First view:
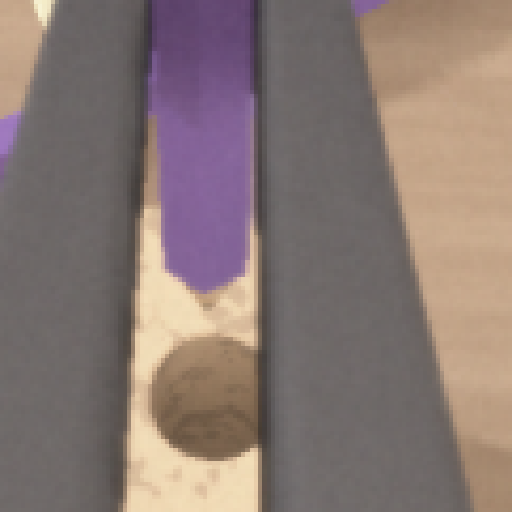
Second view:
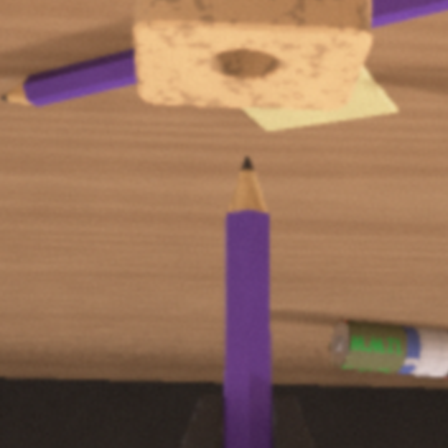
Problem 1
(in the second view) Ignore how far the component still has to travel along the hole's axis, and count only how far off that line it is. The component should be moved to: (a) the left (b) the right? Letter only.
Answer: a
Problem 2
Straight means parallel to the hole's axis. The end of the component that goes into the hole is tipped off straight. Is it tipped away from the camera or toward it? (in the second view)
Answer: away
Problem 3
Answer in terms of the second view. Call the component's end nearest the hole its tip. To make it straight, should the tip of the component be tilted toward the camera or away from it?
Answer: The tip should be tilted 1.7° toward the camera.
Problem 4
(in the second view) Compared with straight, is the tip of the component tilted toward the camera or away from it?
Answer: The tip is tilted 1.7° away from the camera.
